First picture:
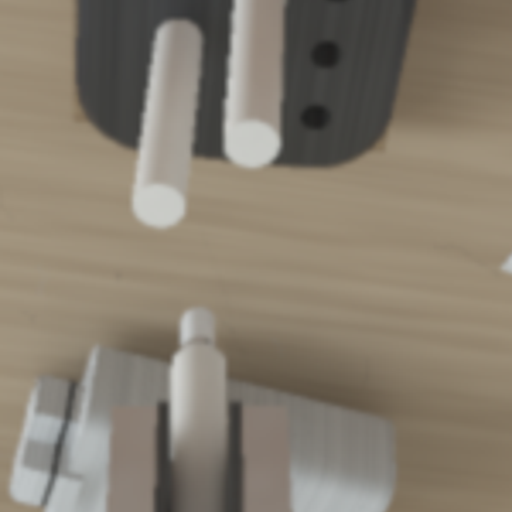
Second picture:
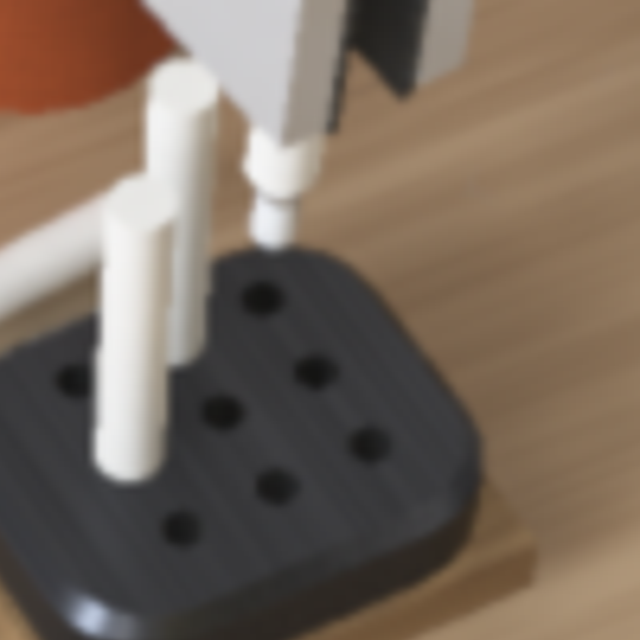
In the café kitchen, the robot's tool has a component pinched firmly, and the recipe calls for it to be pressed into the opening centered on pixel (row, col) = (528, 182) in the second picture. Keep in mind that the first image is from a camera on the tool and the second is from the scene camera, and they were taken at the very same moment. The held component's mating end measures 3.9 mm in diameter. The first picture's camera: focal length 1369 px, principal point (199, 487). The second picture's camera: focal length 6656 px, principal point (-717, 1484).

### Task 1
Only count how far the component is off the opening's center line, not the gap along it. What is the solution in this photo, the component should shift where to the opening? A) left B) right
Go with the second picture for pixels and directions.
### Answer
A
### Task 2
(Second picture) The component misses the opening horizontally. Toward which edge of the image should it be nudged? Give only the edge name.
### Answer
left
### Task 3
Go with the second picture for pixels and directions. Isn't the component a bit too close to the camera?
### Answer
No
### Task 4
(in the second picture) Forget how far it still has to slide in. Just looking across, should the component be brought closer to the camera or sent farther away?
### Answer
closer
